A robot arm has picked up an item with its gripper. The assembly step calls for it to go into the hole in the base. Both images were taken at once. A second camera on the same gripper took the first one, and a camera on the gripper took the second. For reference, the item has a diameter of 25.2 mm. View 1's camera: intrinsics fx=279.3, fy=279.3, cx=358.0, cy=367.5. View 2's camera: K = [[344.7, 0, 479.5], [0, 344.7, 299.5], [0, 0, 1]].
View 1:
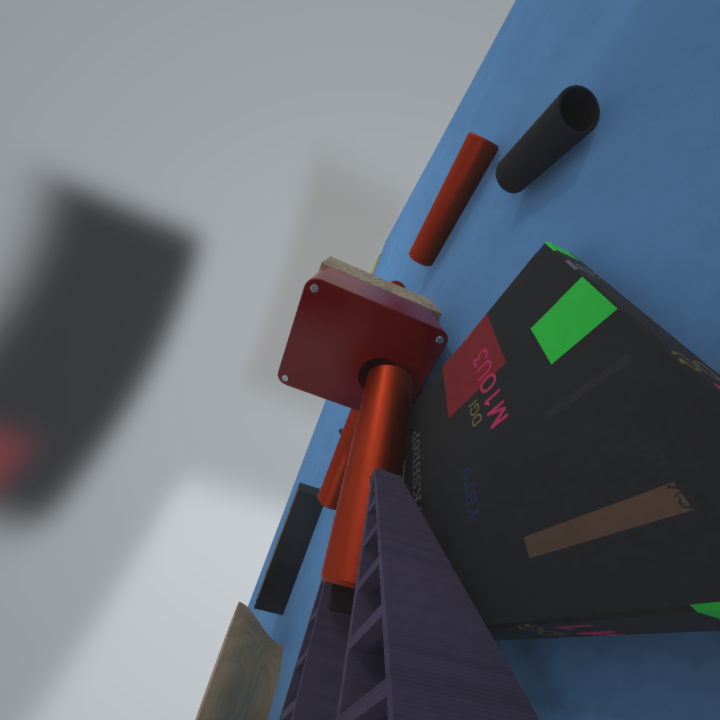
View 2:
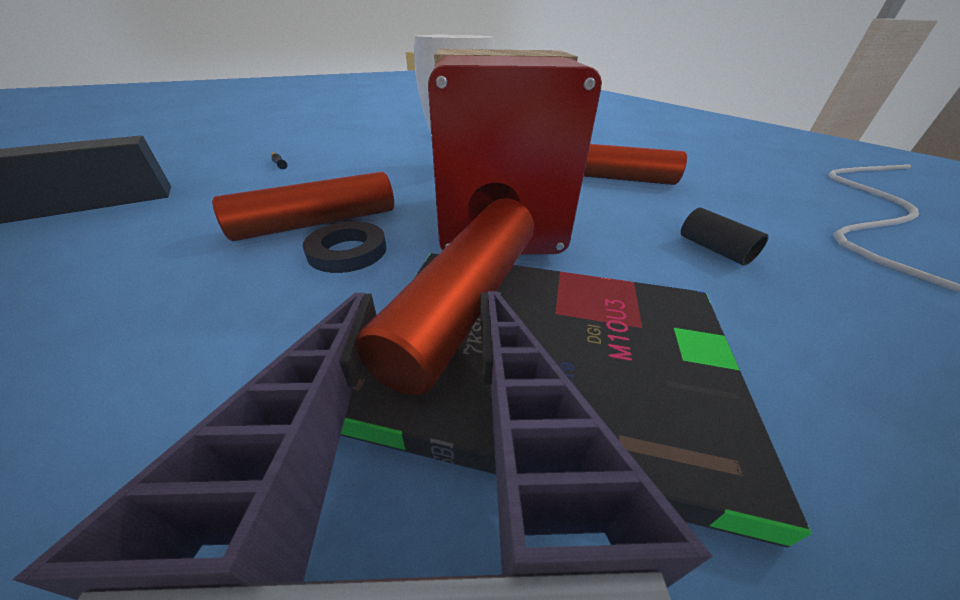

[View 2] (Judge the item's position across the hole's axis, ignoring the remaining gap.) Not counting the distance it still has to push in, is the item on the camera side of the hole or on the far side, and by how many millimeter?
On the far side, 4.6 mm.
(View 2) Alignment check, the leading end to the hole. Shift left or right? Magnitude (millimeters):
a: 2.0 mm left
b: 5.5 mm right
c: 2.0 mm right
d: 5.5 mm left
d
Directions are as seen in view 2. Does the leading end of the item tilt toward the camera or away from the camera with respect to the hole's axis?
away
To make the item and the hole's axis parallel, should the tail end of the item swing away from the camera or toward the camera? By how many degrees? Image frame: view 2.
away, 6 degrees
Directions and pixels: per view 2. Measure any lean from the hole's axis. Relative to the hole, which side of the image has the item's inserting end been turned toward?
Right
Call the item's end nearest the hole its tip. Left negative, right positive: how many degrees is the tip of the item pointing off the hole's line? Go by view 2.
25°
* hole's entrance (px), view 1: (379, 377)
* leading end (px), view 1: (389, 377)
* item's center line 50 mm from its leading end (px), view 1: (375, 464)
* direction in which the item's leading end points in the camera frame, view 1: [0.20, -0.76, 0.62]
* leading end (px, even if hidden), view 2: (508, 223)
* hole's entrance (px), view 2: (494, 209)
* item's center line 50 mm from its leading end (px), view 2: (462, 279)
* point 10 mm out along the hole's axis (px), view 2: (495, 218)
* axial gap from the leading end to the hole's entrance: 8.7 mm
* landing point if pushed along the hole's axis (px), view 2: (507, 215)
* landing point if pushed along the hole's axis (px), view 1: (389, 370)
